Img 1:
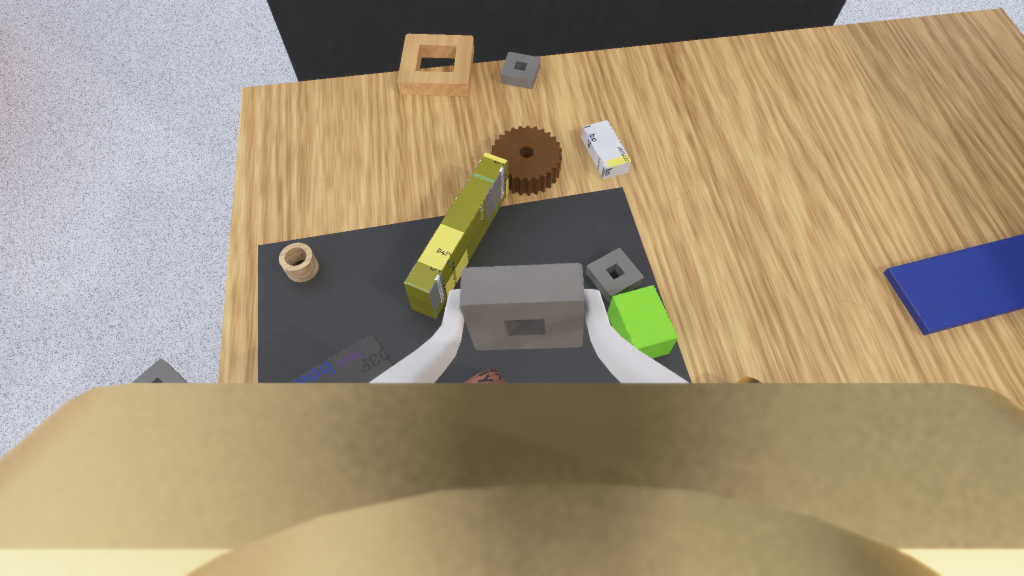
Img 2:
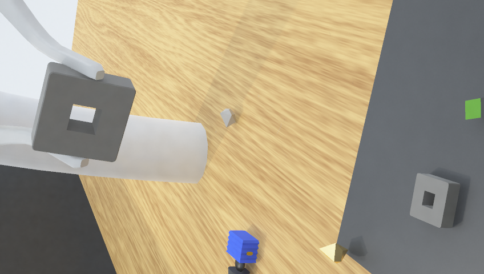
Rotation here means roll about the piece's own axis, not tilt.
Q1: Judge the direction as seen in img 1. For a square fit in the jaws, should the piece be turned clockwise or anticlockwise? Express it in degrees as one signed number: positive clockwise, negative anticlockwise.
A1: +5
